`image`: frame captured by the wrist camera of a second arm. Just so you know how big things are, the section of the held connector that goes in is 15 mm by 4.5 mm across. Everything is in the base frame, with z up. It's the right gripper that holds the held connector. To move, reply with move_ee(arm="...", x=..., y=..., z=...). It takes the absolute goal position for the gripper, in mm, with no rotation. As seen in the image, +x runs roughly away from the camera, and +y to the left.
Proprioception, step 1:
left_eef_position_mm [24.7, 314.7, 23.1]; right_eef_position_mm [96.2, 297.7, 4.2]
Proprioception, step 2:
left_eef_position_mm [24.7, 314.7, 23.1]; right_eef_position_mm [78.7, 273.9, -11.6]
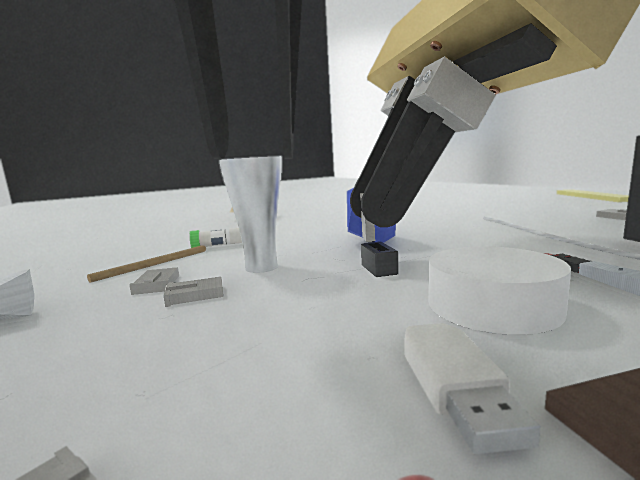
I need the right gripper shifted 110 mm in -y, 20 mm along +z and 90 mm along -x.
move_ee(arm="right", x=-11.3, y=163.9, z=8.4)
